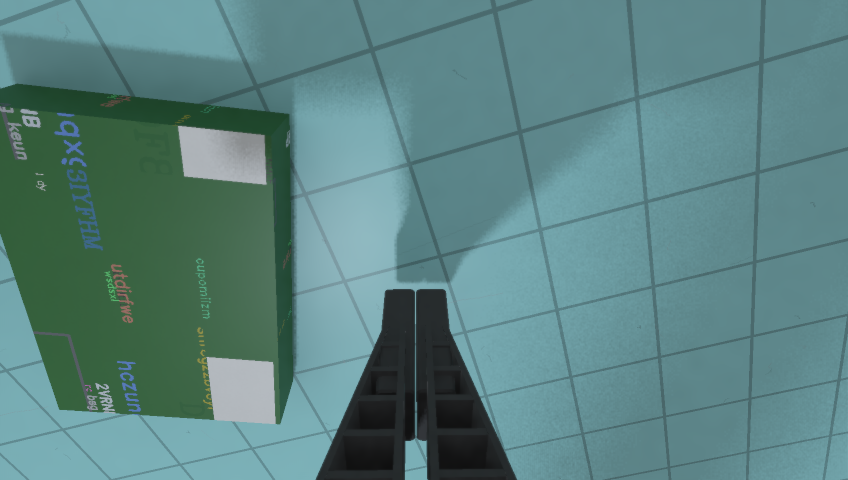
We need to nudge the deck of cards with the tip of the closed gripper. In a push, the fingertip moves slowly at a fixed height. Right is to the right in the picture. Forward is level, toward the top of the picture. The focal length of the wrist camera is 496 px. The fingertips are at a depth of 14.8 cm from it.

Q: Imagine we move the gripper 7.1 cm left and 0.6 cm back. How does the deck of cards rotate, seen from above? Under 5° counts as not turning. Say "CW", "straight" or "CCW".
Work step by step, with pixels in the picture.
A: The push goes from [415, 311] to [181, 329].
In the picture, it goes mostly left.
The center of mass is at [164, 274]. Projected to the push's height, it's at [155, 285].
The push's line passes below the center of mass.
Pushing left, below the center of mass, turns it clockwise.
Answer: CW

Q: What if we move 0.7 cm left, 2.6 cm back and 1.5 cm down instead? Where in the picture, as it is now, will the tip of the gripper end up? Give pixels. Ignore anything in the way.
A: [397, 345]
